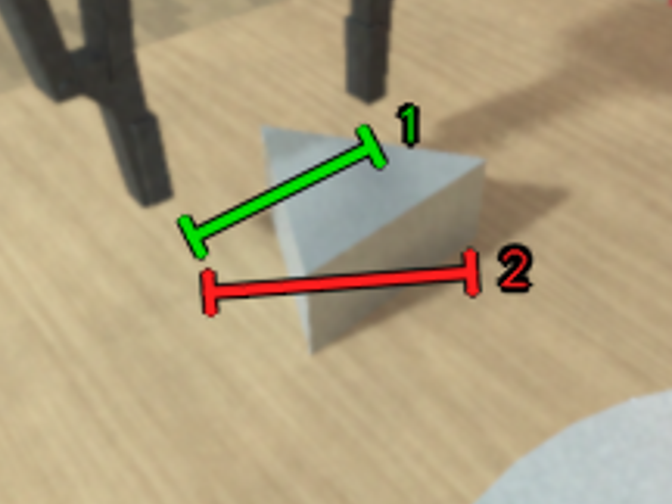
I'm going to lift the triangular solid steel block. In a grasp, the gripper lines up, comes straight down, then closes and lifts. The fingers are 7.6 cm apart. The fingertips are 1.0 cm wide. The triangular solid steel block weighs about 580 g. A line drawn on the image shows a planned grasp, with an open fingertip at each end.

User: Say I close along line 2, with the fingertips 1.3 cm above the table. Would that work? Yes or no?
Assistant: No
